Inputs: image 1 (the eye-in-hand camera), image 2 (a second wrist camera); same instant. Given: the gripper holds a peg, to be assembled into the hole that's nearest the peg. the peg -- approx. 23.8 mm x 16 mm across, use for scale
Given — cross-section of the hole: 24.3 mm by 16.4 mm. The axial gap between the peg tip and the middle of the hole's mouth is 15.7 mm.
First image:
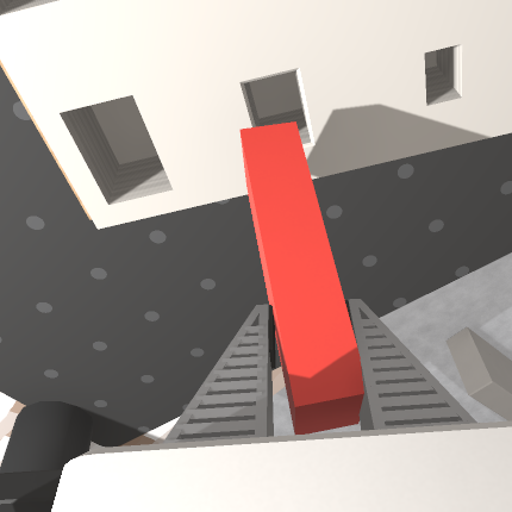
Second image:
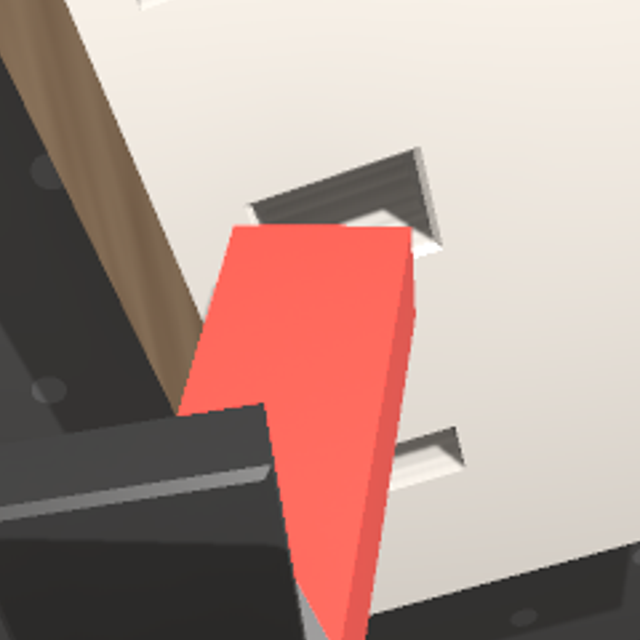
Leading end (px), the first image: [269, 155]
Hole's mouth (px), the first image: [279, 115]
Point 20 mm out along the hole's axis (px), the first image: [284, 145]
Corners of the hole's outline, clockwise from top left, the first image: [243, 84], [296, 71], [311, 143], [263, 155]
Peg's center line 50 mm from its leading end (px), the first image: [302, 299]
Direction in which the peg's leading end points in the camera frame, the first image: [-0.20, -0.85, 0.49]
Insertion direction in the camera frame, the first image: [-0.11, -0.67, 0.74]
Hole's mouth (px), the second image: [346, 227]
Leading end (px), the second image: [326, 271]
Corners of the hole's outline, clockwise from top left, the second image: [252, 209], [414, 154], [435, 245], [283, 295]
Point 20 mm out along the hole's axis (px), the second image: [369, 310]
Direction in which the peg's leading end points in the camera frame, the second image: [0.20, -0.80, 0.56]
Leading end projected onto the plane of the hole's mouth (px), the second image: [310, 208]
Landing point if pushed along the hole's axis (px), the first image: [266, 131]

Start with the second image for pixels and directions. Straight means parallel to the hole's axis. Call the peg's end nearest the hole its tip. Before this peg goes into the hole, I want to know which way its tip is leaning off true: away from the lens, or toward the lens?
Toward the lens

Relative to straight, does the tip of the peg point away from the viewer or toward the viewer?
toward

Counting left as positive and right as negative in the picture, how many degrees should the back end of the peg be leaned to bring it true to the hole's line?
-18.4°

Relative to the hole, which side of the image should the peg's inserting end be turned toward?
Left

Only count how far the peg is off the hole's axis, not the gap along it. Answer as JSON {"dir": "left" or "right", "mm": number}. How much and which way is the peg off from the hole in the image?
{"dir": "left", "mm": 4.3}

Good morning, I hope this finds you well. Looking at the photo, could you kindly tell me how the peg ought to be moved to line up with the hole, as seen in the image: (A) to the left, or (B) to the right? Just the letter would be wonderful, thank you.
B

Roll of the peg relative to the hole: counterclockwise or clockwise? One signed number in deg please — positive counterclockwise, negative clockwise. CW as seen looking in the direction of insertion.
-9.0

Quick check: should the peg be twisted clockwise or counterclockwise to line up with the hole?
counterclockwise

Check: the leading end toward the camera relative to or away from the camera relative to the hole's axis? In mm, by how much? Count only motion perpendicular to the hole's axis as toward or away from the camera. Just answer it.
Toward, 5.1 mm

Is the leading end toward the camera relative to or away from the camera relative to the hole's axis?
Toward
